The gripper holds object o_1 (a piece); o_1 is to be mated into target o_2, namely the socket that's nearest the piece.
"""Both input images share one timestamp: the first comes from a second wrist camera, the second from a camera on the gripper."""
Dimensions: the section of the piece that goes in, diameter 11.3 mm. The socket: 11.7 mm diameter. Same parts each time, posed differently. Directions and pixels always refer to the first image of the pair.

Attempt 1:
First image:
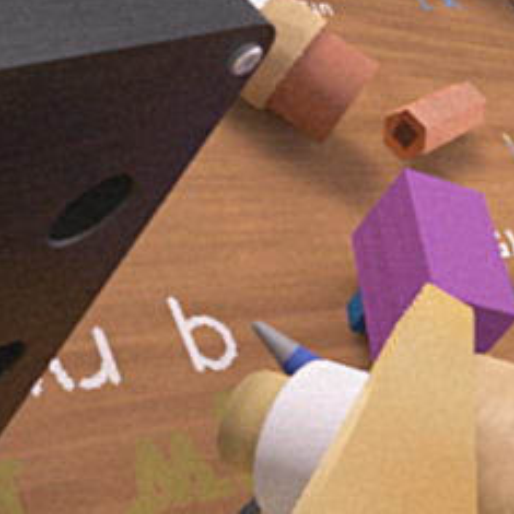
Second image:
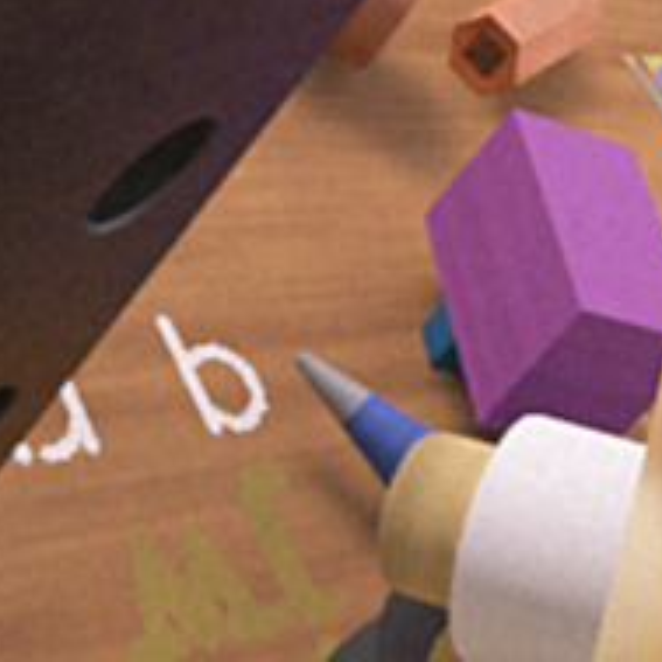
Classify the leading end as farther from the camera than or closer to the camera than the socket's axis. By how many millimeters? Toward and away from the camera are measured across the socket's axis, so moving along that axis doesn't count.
farther, 2.6 mm
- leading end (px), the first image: (247, 418)
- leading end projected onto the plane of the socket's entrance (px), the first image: (88, 223)

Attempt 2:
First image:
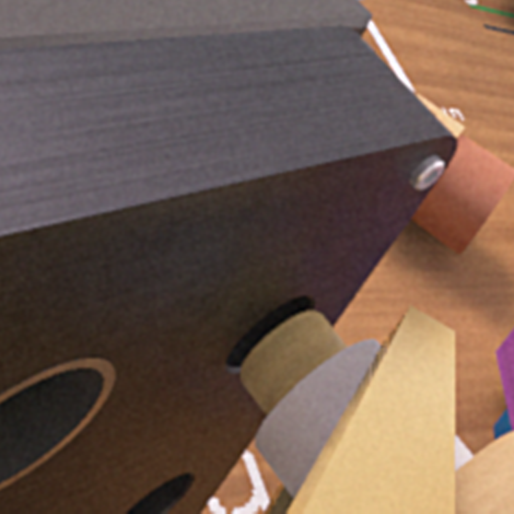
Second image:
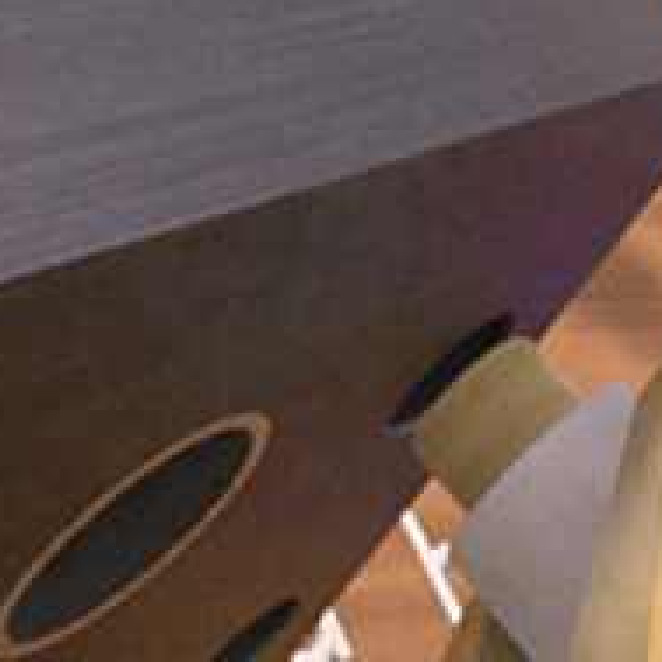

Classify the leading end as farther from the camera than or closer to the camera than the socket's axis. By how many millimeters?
0.0 mm
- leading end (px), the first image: (280, 345)
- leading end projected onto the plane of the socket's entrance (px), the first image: (271, 334)

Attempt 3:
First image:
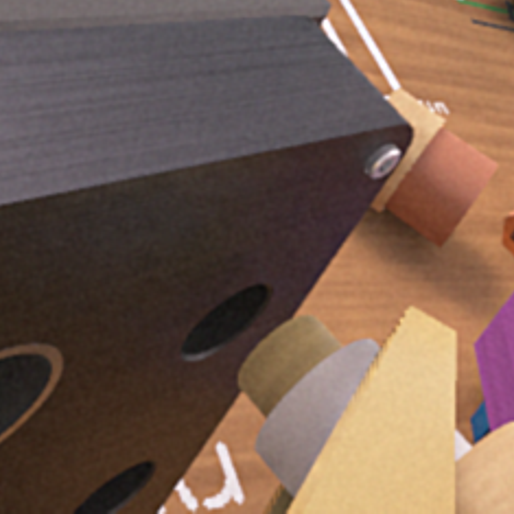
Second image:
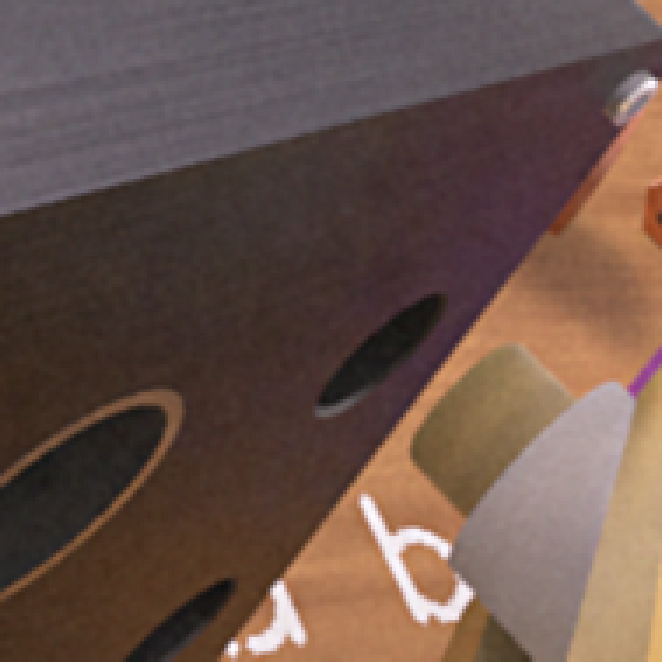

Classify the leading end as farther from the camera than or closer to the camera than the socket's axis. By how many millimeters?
farther, 0.5 mm
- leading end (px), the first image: (277, 349)
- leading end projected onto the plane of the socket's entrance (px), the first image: (245, 309)

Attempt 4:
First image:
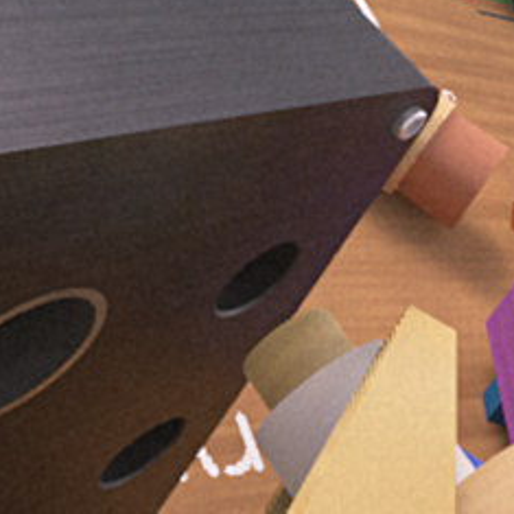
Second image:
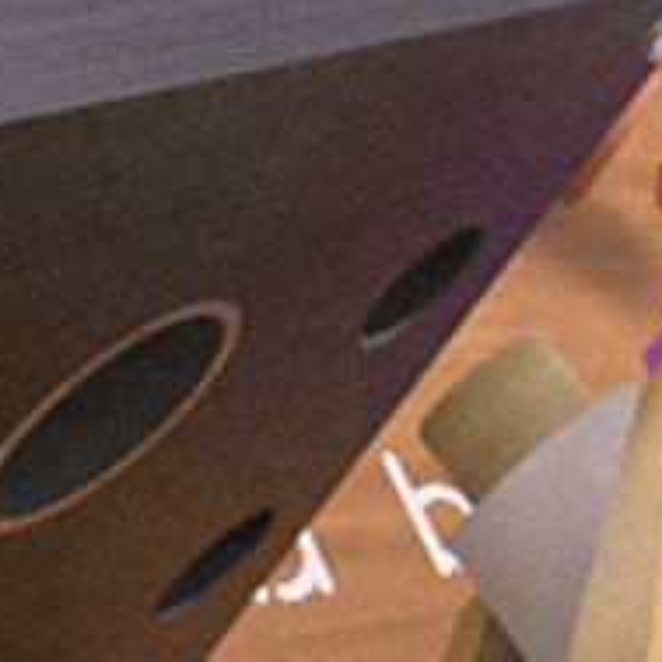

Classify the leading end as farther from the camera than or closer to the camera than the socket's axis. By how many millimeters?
closer, 2.2 mm
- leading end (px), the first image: (284, 338)
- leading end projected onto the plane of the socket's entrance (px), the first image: (242, 284)
